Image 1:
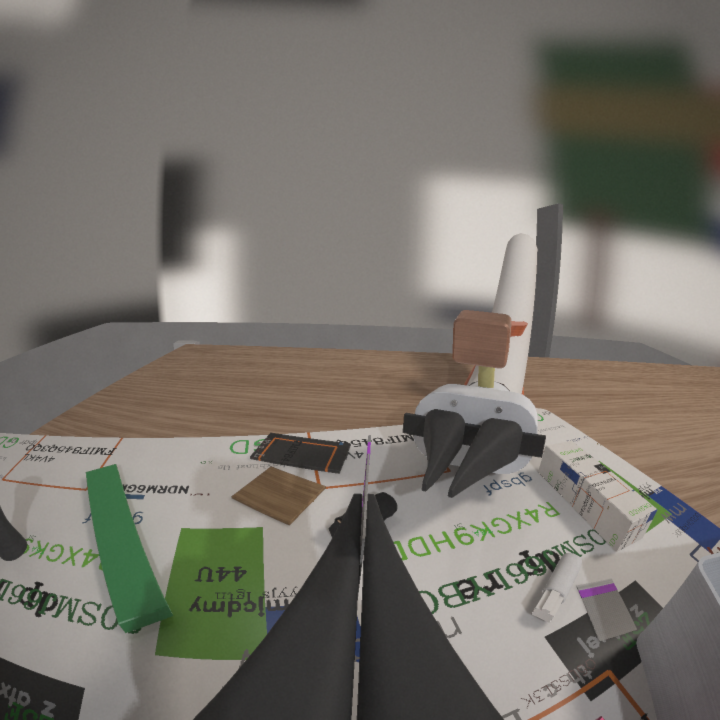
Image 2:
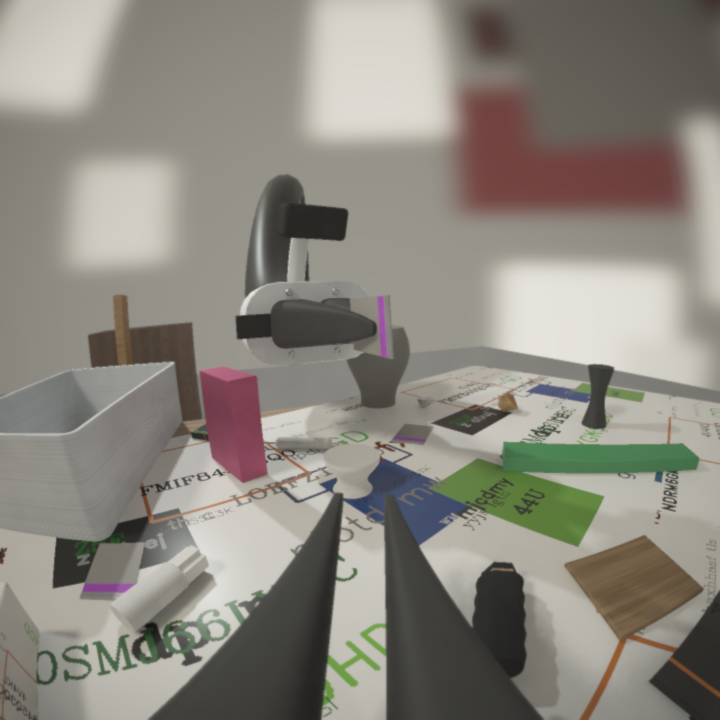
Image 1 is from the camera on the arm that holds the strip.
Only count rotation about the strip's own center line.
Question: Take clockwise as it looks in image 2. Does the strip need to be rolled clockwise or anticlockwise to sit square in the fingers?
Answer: Clockwise
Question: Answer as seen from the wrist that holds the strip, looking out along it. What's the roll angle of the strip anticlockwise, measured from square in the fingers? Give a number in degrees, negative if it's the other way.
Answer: -2
